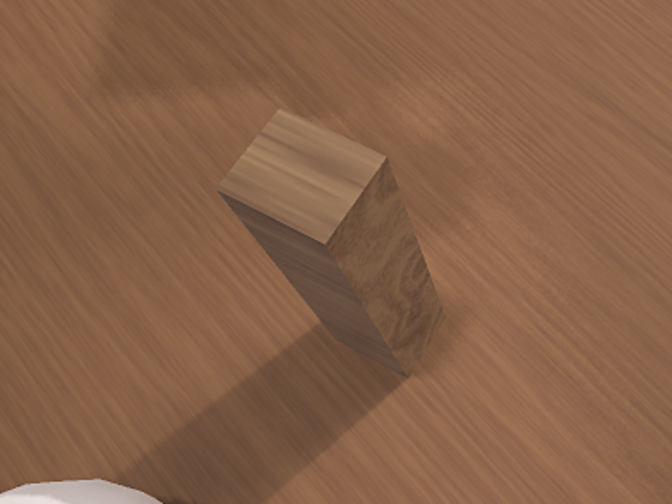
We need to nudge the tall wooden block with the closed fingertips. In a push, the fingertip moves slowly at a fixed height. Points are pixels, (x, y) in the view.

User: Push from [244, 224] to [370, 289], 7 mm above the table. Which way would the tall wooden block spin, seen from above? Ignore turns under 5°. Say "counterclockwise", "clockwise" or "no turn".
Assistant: clockwise
